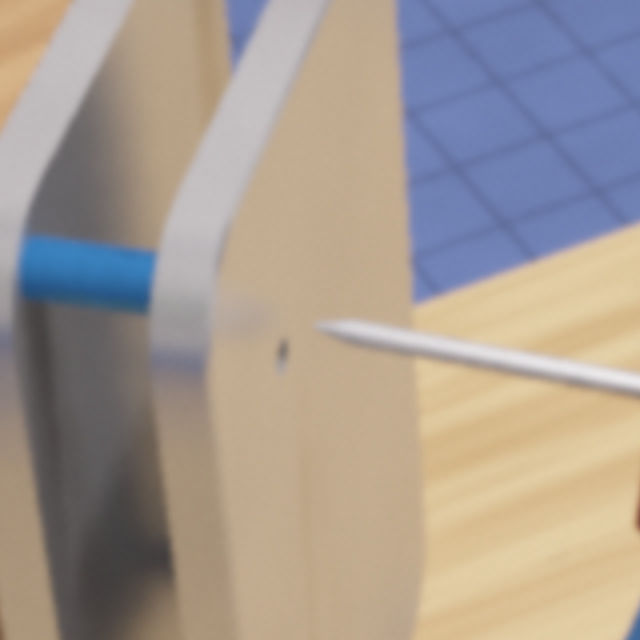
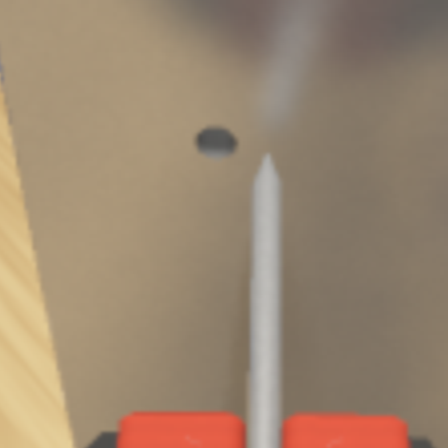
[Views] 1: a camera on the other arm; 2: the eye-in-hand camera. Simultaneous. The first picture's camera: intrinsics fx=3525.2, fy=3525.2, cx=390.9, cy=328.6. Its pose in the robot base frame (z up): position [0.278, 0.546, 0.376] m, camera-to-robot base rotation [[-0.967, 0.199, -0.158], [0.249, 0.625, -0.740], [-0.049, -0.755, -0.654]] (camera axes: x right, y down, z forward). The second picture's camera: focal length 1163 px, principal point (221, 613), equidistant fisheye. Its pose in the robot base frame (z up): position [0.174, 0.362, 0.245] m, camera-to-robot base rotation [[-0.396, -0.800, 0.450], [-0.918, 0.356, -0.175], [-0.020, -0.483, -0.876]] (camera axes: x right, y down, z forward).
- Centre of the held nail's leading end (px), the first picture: (313, 325)
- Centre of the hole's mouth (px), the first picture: (282, 357)
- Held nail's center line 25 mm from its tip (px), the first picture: (614, 382)
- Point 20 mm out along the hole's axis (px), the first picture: (523, 389)
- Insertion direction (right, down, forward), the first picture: [-0.97, -0.13, 0.22]
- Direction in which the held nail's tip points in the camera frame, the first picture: [-0.98, -0.18, 0.09]
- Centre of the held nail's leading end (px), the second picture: (267, 155)
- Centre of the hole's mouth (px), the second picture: (216, 142)
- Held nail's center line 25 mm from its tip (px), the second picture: (264, 431)
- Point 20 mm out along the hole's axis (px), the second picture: (186, 325)
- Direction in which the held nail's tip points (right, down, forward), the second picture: [0.03, -0.93, 0.36]
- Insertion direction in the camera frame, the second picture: [0.10, -0.87, 0.48]
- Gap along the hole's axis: 1 mm
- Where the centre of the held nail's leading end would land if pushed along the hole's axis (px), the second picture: (268, 144)
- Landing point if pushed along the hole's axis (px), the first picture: (296, 323)
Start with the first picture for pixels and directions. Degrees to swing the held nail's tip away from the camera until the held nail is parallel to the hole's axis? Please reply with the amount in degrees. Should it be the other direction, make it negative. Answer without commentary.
+8
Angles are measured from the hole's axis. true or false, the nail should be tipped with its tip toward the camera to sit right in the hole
false
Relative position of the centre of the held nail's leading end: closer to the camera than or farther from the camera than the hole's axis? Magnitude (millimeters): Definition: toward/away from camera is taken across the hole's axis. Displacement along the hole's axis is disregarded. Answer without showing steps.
Farther, 3 mm
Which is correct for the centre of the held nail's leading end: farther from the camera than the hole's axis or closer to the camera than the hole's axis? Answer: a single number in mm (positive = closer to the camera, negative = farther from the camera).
-3
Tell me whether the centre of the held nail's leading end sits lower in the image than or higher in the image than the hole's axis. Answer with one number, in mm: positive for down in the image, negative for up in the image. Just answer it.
-3
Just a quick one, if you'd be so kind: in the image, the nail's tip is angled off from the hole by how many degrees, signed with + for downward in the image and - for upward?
-3°
